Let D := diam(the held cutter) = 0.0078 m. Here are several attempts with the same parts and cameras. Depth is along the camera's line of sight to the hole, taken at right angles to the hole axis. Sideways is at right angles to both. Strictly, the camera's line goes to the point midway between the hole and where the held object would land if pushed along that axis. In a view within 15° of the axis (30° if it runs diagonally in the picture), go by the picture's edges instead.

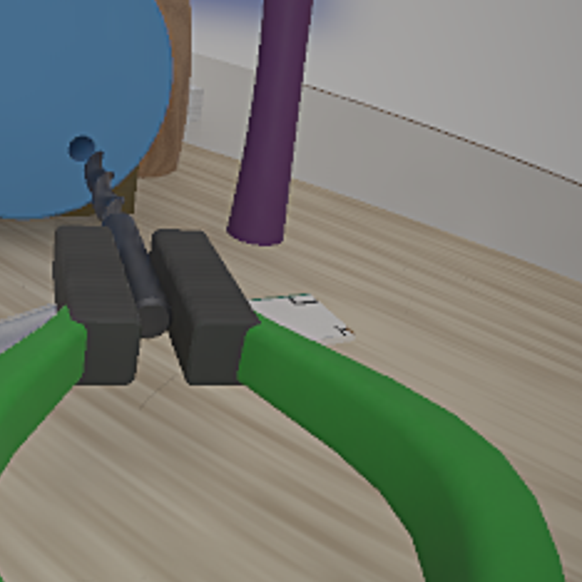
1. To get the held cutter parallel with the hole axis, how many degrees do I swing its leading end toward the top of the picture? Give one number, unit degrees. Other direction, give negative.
2

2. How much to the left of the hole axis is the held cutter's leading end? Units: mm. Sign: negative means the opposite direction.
0.0

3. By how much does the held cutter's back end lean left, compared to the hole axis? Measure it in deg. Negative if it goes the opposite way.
11

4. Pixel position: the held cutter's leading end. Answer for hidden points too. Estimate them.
[93, 161]

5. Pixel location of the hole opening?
[81, 149]

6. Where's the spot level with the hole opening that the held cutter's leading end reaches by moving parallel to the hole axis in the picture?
[81, 149]

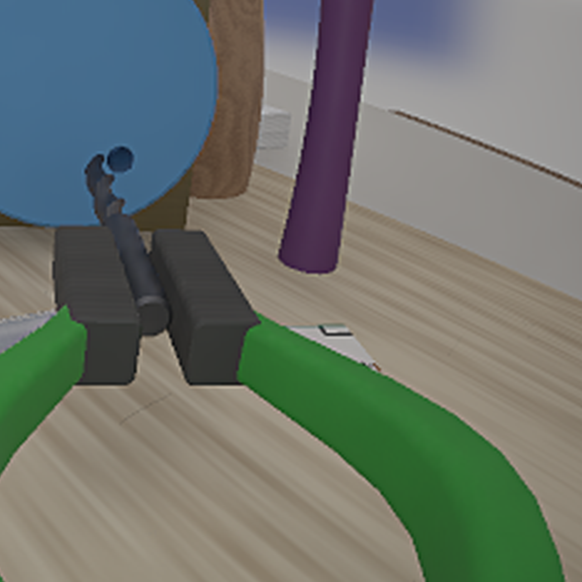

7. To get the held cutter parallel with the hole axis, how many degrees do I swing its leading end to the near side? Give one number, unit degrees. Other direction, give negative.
0

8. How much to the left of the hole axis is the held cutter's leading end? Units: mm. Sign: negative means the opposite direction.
7.3

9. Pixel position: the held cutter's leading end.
[94, 164]

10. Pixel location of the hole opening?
[120, 160]

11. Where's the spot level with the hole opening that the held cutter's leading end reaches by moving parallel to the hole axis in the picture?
[92, 158]

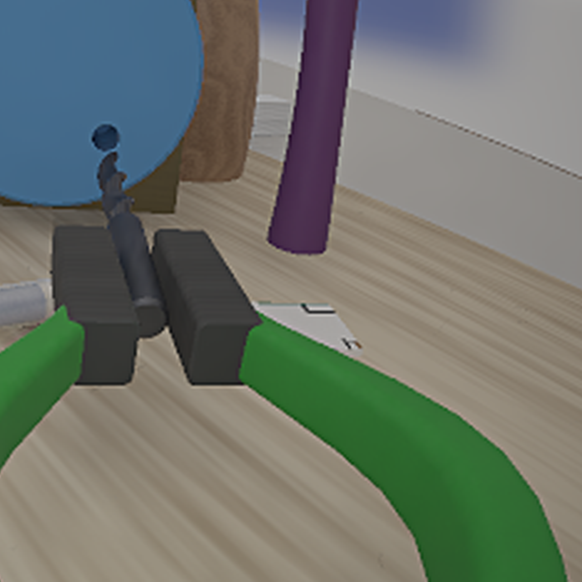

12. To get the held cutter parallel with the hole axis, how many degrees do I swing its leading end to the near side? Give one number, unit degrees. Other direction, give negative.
1

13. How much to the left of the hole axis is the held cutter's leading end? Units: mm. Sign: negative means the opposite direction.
1.8

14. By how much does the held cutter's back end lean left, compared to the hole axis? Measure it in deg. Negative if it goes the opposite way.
1

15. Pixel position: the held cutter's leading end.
[108, 162]

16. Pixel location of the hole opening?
[106, 138]

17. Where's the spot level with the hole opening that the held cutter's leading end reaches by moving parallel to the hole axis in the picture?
[104, 151]

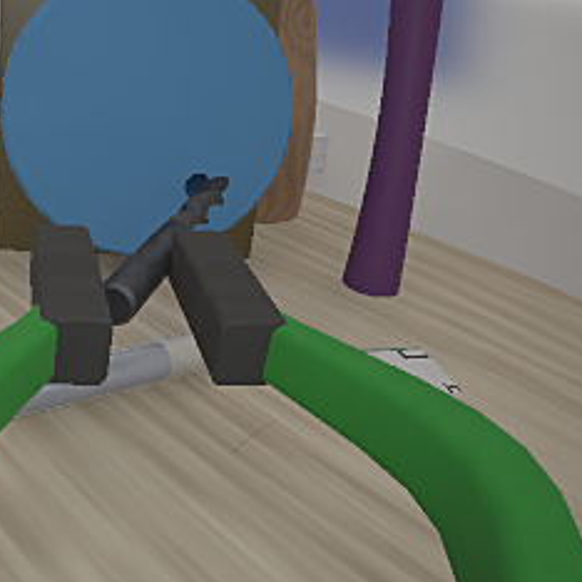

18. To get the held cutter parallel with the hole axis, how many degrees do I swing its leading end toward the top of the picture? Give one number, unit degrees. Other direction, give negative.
2

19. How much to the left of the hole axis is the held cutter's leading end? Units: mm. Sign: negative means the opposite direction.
-3.6

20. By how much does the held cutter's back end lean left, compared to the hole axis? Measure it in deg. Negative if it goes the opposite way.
27

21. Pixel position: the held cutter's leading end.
[219, 186]

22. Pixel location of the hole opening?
[198, 187]

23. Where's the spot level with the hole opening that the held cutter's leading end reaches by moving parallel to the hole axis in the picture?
[211, 178]

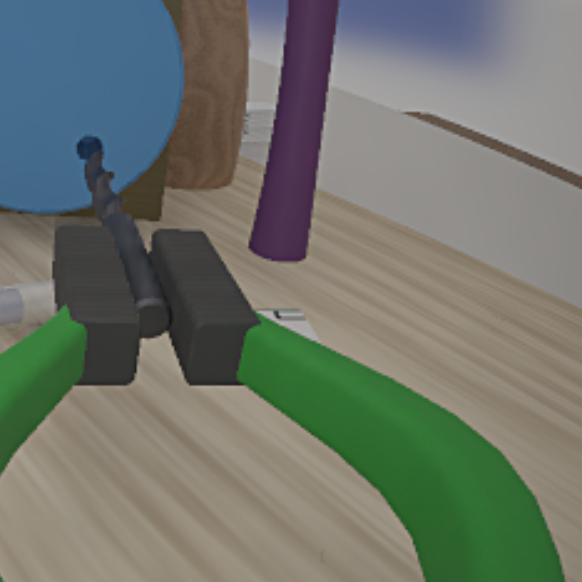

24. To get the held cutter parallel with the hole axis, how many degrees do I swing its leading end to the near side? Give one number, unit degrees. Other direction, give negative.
-1

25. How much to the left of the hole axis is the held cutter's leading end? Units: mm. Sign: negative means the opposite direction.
-0.4

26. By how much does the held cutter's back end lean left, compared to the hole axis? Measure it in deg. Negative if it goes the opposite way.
-3

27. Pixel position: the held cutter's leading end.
[93, 161]

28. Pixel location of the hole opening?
[89, 149]

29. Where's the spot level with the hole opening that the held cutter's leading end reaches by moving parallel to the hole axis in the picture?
[90, 144]

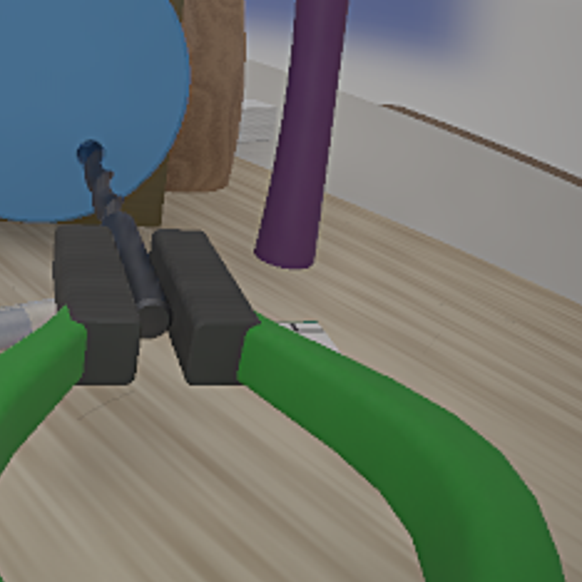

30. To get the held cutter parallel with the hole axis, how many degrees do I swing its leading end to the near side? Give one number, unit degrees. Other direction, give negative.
0

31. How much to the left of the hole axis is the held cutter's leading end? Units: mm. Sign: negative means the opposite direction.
0.0

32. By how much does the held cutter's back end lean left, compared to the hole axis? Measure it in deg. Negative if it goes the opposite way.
0

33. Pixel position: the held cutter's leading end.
[93, 160]

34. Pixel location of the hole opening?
[90, 154]

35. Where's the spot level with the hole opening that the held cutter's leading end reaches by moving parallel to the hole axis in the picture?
[91, 154]

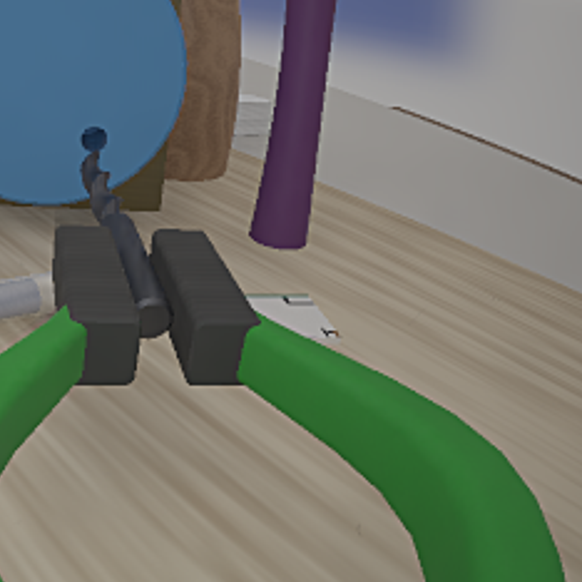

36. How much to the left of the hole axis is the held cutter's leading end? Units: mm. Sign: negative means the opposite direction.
3.4

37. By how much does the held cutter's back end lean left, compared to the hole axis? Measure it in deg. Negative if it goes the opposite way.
-1

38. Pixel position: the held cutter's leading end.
[90, 161]

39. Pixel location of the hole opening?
[94, 139]

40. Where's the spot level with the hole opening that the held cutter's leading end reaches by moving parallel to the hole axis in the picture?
[83, 143]

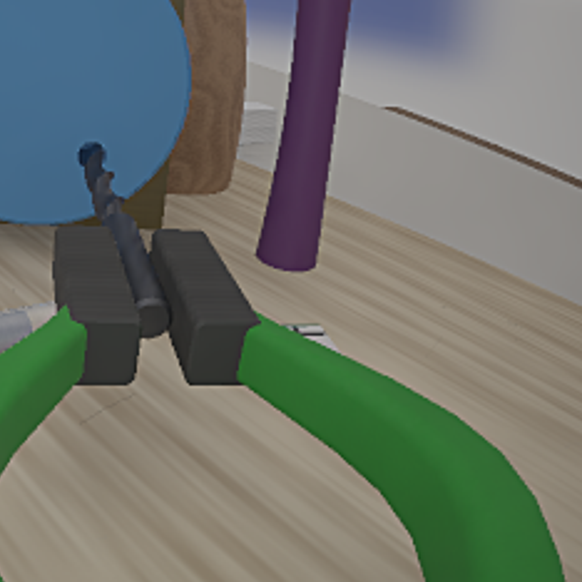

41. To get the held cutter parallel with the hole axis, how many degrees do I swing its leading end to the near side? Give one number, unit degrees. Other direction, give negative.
0

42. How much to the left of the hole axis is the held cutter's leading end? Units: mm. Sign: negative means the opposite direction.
0.0

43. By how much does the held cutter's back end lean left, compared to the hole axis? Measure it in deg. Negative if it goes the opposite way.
0

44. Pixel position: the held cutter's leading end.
[93, 161]

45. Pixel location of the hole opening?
[91, 156]

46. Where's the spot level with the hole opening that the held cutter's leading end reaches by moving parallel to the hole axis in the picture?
[91, 156]
